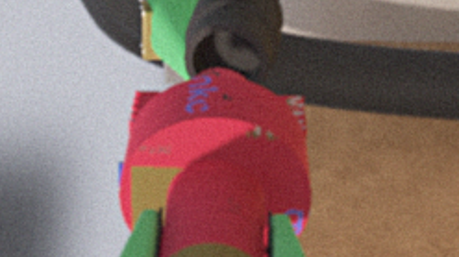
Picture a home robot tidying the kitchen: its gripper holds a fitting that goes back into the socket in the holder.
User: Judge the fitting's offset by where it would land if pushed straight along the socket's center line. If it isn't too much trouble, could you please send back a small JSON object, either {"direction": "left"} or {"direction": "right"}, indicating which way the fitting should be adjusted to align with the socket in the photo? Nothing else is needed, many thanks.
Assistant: {"direction": "left"}
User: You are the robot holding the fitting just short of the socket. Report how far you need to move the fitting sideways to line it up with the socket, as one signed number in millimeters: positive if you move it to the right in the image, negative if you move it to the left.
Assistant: -0.7 mm
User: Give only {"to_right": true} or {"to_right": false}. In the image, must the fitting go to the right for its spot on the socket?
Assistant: {"to_right": false}
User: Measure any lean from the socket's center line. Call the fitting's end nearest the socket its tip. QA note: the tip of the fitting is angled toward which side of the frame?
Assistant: Left
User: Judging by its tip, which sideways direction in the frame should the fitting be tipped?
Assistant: Right
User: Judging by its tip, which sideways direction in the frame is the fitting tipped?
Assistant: Left
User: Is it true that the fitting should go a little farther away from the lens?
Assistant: No
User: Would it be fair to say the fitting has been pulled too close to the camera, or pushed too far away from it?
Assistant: pushed
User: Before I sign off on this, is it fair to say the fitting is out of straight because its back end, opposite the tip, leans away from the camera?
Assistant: Yes
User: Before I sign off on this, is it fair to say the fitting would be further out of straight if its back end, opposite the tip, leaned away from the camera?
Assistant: Yes
